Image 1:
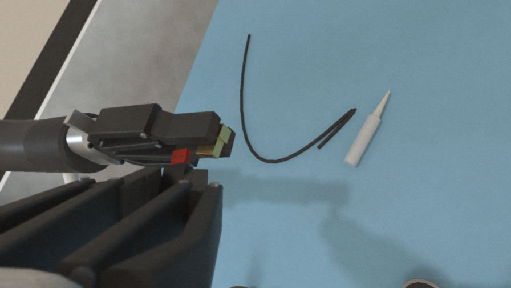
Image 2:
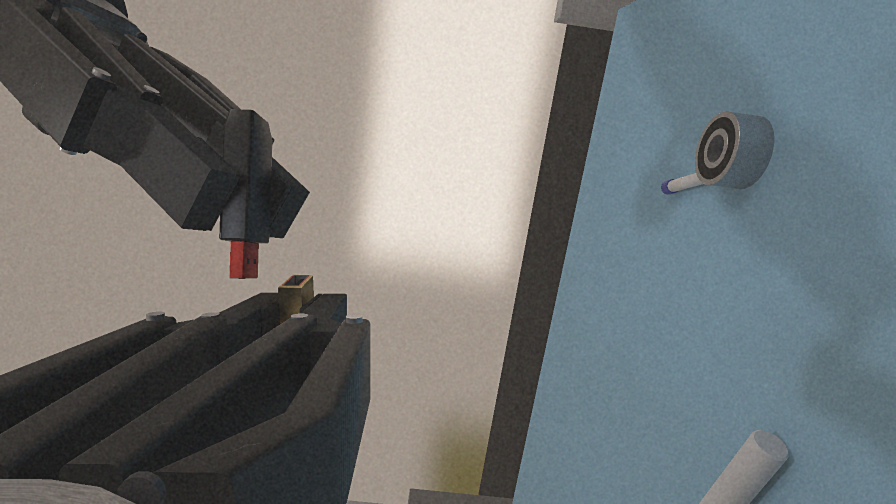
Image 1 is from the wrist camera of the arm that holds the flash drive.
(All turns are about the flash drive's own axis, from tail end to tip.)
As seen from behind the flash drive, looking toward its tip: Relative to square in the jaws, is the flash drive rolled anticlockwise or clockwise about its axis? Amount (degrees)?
26 degrees anticlockwise
